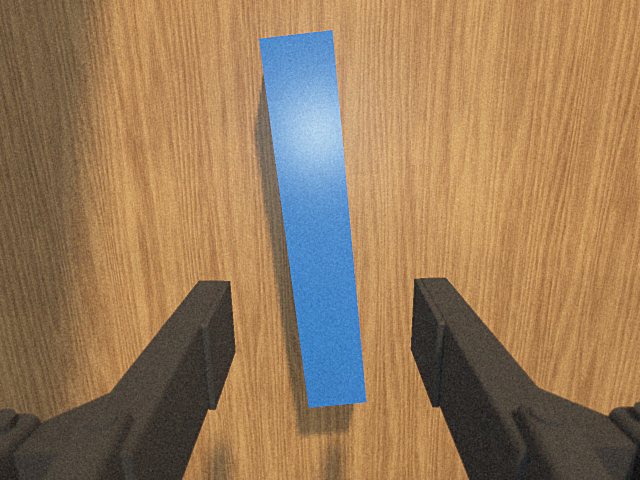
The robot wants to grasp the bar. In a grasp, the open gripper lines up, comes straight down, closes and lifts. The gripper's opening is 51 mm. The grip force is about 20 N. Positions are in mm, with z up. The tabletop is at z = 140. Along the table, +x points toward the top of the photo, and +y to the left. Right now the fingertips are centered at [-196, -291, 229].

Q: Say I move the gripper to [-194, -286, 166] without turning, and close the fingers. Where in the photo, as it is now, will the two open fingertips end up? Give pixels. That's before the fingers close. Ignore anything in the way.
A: [250, 245] and [371, 244]

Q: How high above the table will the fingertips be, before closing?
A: 26 mm

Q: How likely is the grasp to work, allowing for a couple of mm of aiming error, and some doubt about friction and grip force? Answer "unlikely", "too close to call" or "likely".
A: too close to call
